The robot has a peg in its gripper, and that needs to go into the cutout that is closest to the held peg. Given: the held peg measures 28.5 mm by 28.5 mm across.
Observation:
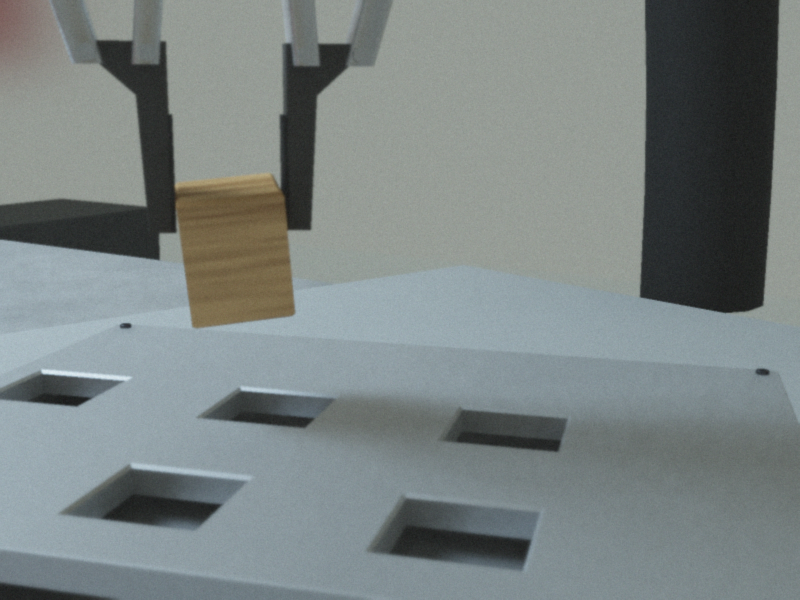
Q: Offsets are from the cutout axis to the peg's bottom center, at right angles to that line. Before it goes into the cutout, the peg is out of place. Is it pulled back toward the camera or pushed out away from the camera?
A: Pushed out
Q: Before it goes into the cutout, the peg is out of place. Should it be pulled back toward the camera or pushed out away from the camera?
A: Pulled back
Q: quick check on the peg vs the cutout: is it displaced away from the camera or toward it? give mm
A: away from the camera, 5 mm
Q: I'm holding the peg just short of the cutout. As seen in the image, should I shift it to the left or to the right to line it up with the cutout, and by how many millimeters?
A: To the right, 8 mm
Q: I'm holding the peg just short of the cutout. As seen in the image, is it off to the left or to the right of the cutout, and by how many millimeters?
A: To the left, 8 mm
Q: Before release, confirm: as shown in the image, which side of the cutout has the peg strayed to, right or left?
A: Left
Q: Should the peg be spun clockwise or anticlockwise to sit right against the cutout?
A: clockwise
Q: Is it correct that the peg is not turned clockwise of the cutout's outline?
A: Yes
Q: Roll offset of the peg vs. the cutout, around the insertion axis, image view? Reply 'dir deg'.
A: ccw 26
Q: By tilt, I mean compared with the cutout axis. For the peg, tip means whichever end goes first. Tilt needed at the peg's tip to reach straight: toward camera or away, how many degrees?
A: Toward, 7°
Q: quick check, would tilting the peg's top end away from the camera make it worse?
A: no
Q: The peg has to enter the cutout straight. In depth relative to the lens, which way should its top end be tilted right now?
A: Away from the lens
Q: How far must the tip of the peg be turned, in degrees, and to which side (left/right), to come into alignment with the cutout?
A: 5 degrees, left
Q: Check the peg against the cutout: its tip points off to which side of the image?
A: Right
